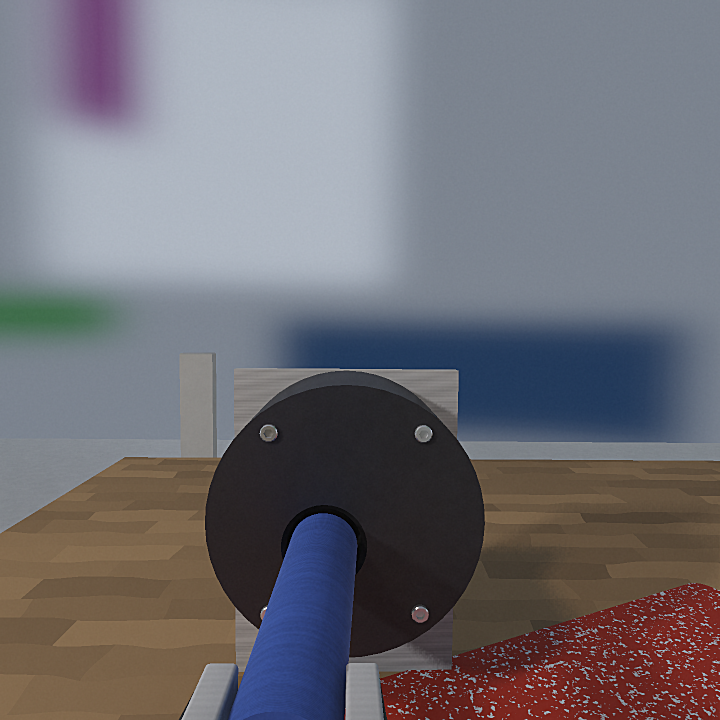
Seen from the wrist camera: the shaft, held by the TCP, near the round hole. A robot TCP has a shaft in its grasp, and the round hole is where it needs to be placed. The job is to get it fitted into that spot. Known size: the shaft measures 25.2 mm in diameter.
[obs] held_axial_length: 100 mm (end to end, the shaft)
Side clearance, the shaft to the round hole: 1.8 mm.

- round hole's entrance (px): (324, 547)
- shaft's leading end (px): (324, 545)
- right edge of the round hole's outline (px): (361, 550)
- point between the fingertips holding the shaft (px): (292, 679)
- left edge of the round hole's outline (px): (286, 543)
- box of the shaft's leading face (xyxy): [291, 513, 357, 576]
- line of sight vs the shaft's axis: 26°
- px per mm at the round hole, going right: 2.6
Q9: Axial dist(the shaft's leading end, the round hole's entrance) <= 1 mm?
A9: yes
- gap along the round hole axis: 0.10 cm
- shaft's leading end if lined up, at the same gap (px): (324, 548)
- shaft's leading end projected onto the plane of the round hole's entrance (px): (324, 544)
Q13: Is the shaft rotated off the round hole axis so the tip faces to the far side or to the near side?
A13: near side
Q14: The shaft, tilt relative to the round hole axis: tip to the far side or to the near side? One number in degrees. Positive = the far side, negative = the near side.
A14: -3
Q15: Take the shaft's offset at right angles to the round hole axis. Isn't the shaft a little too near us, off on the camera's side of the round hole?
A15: Yes
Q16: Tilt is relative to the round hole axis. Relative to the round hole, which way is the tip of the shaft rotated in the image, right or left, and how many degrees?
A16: Right, 3 degrees
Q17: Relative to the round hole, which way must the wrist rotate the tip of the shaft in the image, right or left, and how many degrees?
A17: Left, 3 degrees
